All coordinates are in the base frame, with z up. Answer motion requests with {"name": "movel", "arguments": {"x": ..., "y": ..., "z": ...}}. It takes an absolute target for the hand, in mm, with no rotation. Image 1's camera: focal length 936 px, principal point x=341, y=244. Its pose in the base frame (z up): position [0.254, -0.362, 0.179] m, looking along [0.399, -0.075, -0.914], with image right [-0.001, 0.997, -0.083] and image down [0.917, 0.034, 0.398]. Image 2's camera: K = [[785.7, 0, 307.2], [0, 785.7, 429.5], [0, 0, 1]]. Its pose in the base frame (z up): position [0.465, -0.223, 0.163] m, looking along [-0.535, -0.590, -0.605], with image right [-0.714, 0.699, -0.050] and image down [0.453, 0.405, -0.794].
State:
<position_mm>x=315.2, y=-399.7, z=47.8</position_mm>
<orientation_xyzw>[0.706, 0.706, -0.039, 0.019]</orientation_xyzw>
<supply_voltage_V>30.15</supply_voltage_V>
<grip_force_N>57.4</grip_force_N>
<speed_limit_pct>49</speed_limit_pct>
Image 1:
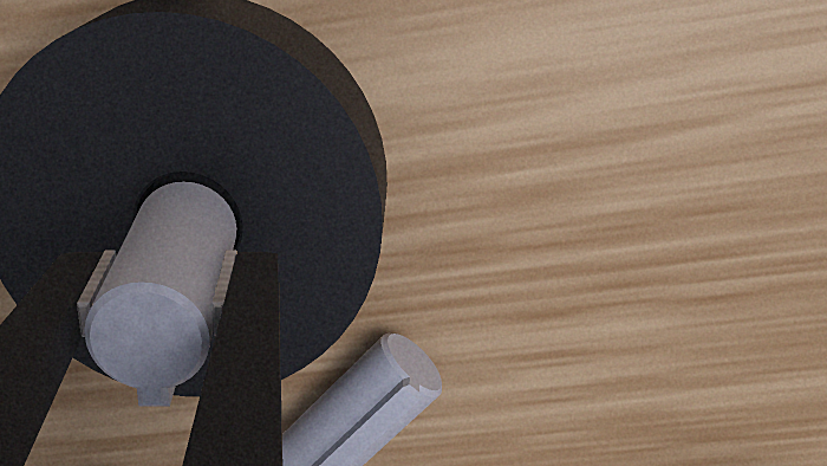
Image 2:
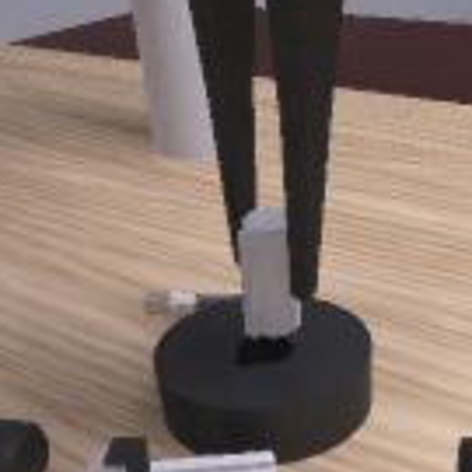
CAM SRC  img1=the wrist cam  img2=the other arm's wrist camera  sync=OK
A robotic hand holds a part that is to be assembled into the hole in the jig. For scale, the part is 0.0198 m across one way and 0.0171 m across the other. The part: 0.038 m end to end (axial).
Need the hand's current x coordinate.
315.2 mm

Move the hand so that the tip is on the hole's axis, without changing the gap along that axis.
{"name": "movel", "arguments": {"x": 318.6, "y": -402.0, "z": 47.8}}

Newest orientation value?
[0.706, 0.706, -0.039, 0.019]
